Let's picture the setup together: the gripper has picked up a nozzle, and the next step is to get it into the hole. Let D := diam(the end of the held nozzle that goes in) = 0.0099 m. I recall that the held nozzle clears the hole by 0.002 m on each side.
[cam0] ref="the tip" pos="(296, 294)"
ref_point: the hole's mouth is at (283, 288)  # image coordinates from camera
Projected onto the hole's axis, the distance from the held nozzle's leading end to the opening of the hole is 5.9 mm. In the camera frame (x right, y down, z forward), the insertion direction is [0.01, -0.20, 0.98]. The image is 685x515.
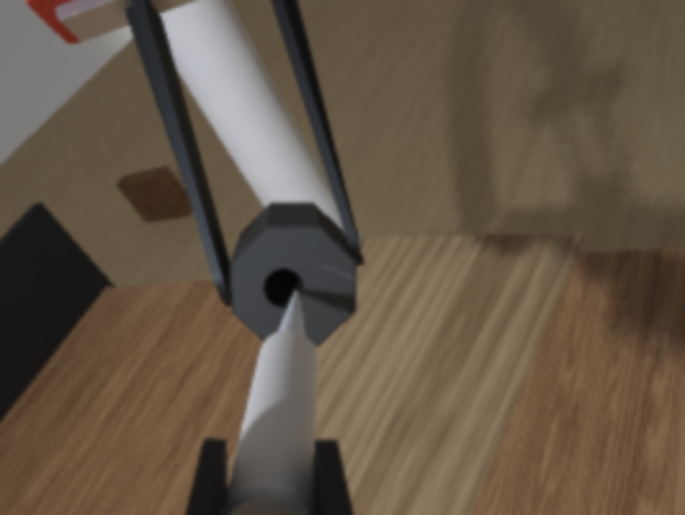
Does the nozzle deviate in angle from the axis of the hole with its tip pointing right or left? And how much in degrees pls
Right, 3°

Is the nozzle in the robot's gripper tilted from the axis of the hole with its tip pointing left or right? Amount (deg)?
Right, 3°

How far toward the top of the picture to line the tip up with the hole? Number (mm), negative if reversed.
1

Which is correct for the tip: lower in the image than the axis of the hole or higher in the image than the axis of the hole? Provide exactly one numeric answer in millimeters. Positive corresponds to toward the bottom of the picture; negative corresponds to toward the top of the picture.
1

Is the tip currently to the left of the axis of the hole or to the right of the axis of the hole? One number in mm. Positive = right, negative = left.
4

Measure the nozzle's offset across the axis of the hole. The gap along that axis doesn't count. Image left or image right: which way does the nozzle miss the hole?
Image right

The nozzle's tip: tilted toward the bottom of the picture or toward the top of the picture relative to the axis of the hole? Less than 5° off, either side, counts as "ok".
ok

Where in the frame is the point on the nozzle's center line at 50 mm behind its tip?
(289, 349)

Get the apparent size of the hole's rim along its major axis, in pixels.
41 px

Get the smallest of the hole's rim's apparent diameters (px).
39 px

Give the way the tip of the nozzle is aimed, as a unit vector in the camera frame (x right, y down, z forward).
[0.06, -0.22, 0.97]

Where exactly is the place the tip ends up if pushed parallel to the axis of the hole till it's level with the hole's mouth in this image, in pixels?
(296, 289)

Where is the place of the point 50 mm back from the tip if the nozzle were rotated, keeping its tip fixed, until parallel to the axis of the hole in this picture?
(299, 344)

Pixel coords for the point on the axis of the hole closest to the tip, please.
(283, 292)
